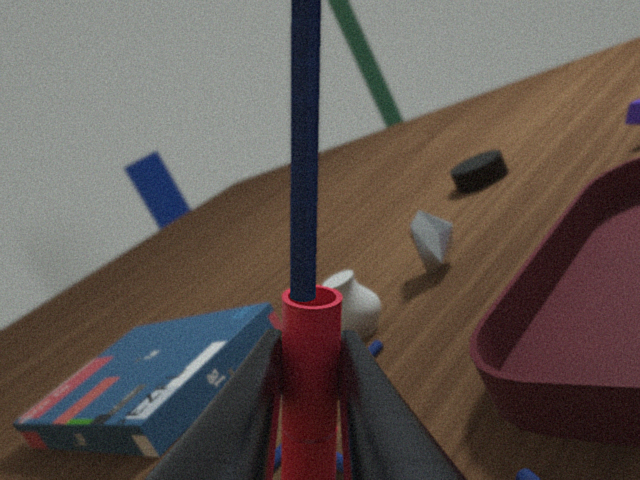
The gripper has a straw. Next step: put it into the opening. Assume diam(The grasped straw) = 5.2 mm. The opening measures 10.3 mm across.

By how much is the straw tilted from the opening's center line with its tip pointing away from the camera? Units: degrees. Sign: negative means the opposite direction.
+2
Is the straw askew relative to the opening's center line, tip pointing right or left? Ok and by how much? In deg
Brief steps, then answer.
Tip at (302, 296)
50 mm back along its center line: (305, 30)
If it were straight, that would be at (307, 30)
The difference has a component of 1.2 px left
At about 5.82 px/mm, that's 1.2 / 5.82 = 0.2 mm
Its rear end leans asin(0.2 / 50) = 0° that way
Answer: 0 deg
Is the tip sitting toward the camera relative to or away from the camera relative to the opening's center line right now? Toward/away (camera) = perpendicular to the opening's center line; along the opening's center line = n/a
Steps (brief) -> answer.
Tip at (302, 296), opening at (312, 296)
Gap along the axis ≈ 2.9 mm
Pushed straight in, it lands at (302, 309)
Its miss has a component of 13.7 px toward the camera
Scale that way ≈ 2.0 px/mm
Offset = 13.7 / 2.0 = 6.8 mm
Answer: Toward
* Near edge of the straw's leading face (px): (302, 302)
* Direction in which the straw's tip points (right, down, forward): [-0.02, 0.94, 0.35]
